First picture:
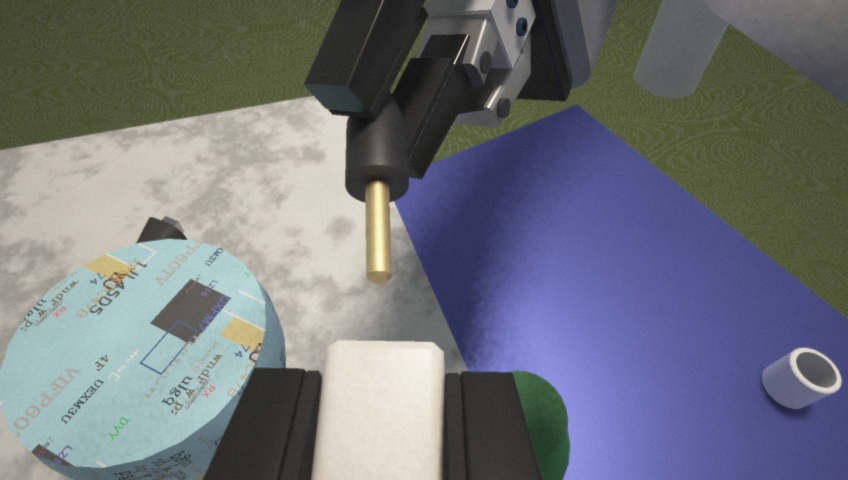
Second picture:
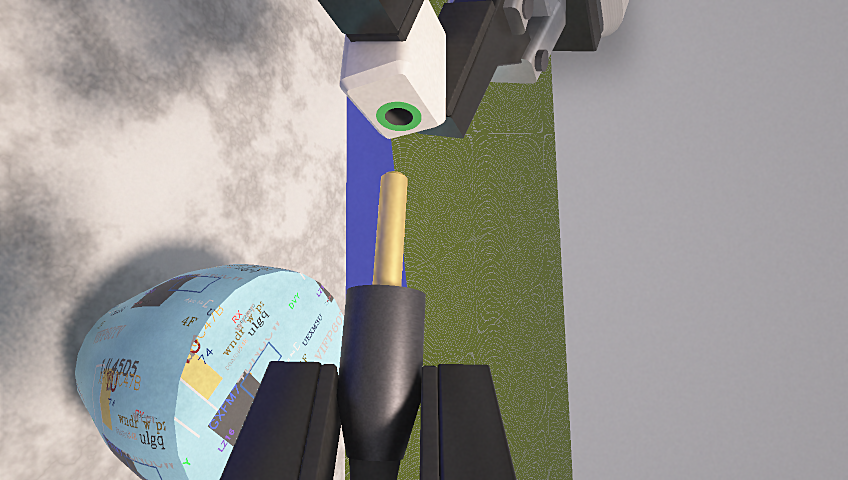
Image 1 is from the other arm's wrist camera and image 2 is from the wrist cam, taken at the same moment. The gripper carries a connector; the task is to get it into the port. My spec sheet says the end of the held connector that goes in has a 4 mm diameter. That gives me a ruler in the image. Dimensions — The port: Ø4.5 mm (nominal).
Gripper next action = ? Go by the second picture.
Tilt the connector's rear end 6 deg toward the viewer, pivoting on its tip. Then guide it straight in.
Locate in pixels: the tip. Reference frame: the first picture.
[379, 280]
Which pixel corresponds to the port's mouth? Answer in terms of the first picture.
[373, 350]
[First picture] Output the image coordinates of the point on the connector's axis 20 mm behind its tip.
[377, 176]
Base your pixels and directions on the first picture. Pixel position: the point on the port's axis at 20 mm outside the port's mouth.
[381, 226]
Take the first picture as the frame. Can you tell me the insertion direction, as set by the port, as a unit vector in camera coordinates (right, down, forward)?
[-0.02, 0.89, -0.46]
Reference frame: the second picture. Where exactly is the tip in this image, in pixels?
[394, 175]
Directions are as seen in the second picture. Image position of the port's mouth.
[398, 116]
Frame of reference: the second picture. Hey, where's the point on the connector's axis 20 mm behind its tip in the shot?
[385, 307]
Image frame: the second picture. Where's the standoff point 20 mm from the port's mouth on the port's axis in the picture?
[393, 230]
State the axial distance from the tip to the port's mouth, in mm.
11
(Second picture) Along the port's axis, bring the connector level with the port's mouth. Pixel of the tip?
[397, 116]
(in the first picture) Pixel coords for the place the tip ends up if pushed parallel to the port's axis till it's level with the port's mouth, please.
[374, 351]
